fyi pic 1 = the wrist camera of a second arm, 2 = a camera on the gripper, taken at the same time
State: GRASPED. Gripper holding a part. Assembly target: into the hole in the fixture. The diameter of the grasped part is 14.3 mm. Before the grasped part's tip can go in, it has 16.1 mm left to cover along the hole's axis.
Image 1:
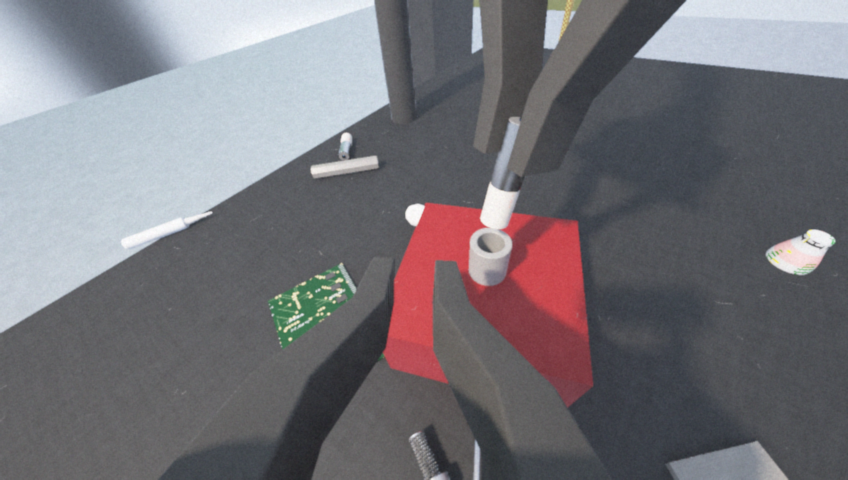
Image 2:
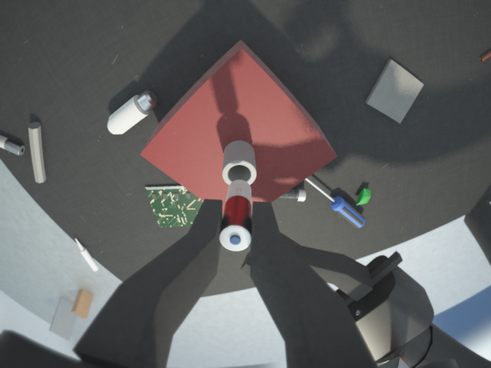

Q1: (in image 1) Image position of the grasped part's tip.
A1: [494, 221]
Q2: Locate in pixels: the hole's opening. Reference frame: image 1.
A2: [491, 242]
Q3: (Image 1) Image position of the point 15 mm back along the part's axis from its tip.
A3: [501, 196]
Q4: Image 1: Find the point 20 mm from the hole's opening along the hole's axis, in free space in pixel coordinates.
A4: [494, 215]
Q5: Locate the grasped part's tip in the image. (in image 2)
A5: [239, 190]
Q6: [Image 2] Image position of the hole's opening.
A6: [239, 174]
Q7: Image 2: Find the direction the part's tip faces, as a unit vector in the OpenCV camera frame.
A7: [0.02, -0.41, 0.91]
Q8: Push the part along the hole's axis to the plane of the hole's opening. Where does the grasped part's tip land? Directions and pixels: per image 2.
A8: [239, 174]
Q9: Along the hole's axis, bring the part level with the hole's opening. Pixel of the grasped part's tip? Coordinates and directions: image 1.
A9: [491, 241]
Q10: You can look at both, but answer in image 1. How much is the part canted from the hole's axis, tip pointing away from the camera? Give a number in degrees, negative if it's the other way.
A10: -12
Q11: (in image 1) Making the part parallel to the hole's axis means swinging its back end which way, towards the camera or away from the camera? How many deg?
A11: 12° towards
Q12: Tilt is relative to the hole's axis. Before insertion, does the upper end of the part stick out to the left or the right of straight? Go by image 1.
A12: right
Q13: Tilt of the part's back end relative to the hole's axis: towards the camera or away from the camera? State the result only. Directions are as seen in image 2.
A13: Towards
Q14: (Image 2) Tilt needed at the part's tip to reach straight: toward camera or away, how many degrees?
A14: Toward, 14°
